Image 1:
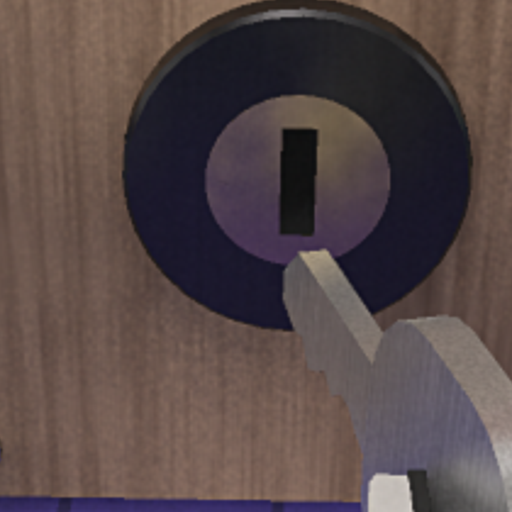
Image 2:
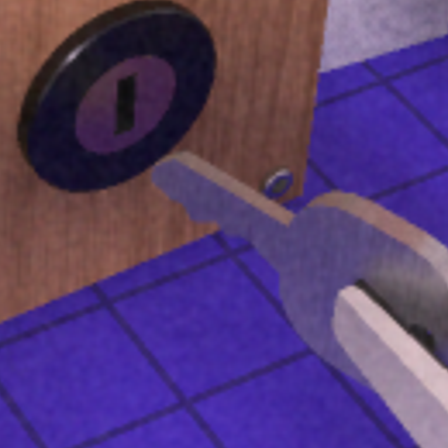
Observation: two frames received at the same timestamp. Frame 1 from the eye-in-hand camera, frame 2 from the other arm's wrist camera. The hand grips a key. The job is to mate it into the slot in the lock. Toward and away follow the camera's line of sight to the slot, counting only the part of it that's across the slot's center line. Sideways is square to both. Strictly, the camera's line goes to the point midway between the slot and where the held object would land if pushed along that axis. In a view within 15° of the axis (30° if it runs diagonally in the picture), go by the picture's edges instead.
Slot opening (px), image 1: (298, 182)
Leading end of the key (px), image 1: (297, 282)
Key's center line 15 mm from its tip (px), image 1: (363, 385)
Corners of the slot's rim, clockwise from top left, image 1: (281, 127), (318, 128), (313, 235), (278, 235)
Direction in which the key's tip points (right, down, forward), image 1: [-0.32, -0.63, 0.71]
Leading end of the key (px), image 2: (158, 169)
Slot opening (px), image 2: (125, 104)
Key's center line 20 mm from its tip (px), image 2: (291, 249)
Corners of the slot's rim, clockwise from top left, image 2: (117, 80), (136, 72), (133, 128), (113, 136)
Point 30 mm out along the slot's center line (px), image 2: (268, 256)
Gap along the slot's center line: 7.8 mm
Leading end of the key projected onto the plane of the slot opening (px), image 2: (123, 131)
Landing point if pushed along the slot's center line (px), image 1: (295, 233)

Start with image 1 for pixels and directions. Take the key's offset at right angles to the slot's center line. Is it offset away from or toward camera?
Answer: Away

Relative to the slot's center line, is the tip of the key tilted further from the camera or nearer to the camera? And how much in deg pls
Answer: 1° nearer

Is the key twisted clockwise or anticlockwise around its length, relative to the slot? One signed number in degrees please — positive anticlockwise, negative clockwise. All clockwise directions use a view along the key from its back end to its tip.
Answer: -1

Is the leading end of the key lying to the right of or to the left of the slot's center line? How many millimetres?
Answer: 0.3 mm left

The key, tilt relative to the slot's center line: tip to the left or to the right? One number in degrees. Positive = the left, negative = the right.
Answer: 17
